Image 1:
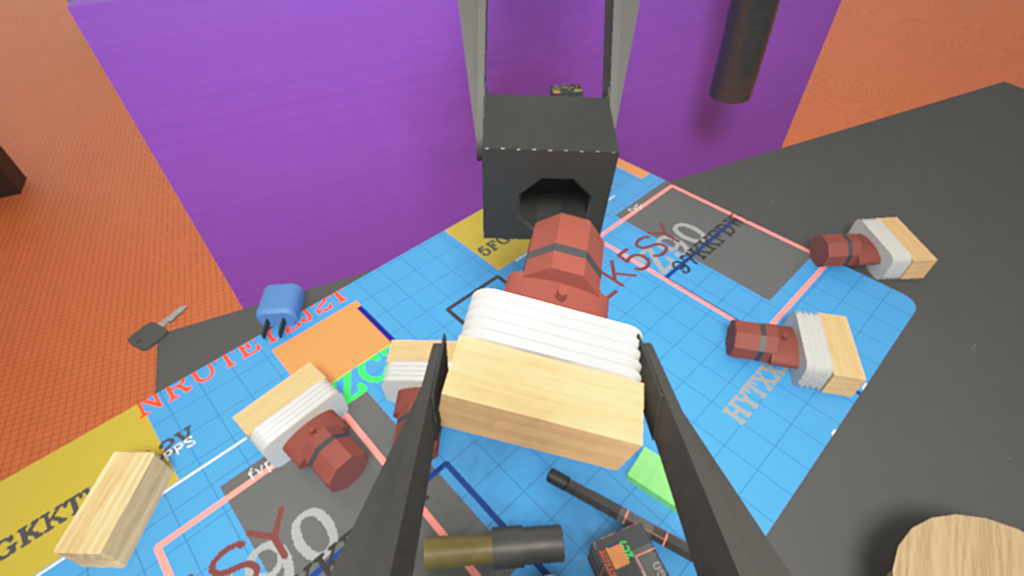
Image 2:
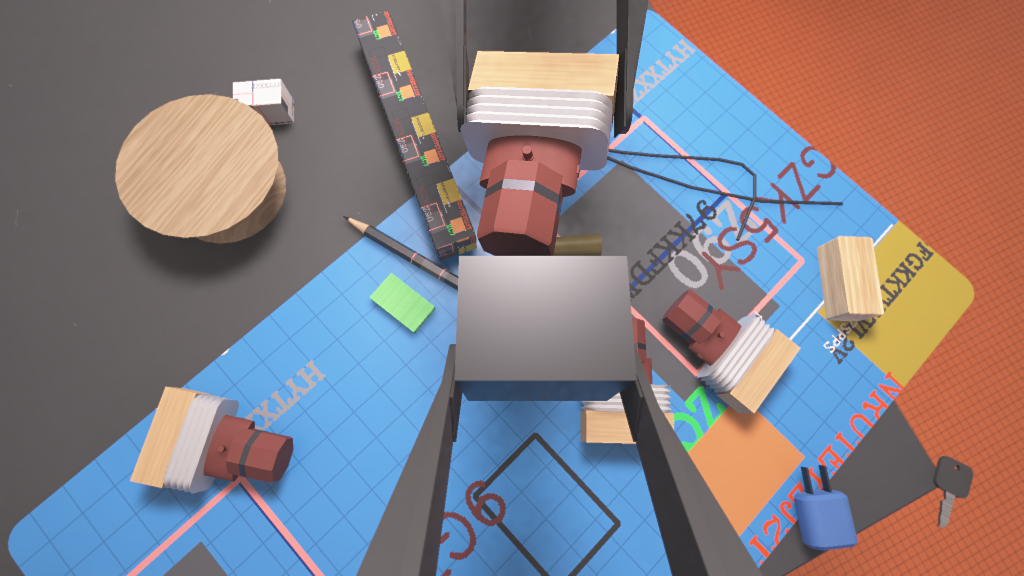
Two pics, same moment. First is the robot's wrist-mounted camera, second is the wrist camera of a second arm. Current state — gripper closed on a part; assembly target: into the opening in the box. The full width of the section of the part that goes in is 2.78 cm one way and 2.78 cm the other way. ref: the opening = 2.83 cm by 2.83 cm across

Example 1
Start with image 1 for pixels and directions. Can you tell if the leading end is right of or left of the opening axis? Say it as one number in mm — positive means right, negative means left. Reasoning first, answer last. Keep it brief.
Leading end at (566, 240), opening at (554, 207)
Gap along the axis ≈ 15.9 mm
Pushed straight in, it lands at (564, 213)
Its miss has a component of 9.7 px right
Scale that way ≈ 2.42 px/mm
Offset = 9.7 / 2.42 = 4.0 mm
Final answer: 4.0

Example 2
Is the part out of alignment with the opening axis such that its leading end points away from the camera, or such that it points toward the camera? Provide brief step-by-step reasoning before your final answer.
Leading end at (566, 240)
50 mm back along its center line: (549, 343)
If it were straight, that would be at (575, 346)
The difference has a component of 2.8 px toward the camera
At about 1.63 px/mm, that's 2.8 / 1.63 = 1.7 mm
Its tail end leans asin(1.7 / 50) = 2° that way, so its leading end points away from the camera
Final answer: Away

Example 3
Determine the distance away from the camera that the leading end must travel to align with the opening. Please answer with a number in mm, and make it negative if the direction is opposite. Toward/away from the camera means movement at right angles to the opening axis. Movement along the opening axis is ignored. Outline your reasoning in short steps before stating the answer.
Image 1: leading end at (566, 240), opening at (554, 207)
Image 2: leading end at (514, 248), opening at (527, 286)
Let g be the gap along the axis, d the offset away from image 1's camera, and s the offset to the right in image 1
s ≈ 4.0 mm
In image 1 it looks 13.2 mm out along the axis: 0.67 g + 0.74 d - 0.01 s = 13.2
In image 2 it looks 14.1 mm out along the axis: 0.94 g - 0.33 d + 0.06 s = 14.1
Solving: g = 16.0 mm, d = 3.4 mm
Final answer: -3.4

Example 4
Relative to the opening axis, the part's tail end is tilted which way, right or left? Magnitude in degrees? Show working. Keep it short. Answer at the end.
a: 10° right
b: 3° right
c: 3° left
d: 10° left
Leading end at (566, 240)
50 mm back along its center line: (549, 343)
If it were straight, that would be at (575, 346)
The difference has a component of 25.7 px left
At about 2.99 px/mm, that's 25.7 / 2.99 = 8.6 mm
Its tail end leans asin(8.6 / 50) = 10° that way, so its leading end points right
Final answer: d
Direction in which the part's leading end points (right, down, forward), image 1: [0.18, -0.75, 0.63]
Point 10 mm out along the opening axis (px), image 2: (527, 260)
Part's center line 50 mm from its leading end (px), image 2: (536, 136)
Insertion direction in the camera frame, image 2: [0.00, 0.94, -0.33]
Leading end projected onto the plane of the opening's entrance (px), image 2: (515, 288)
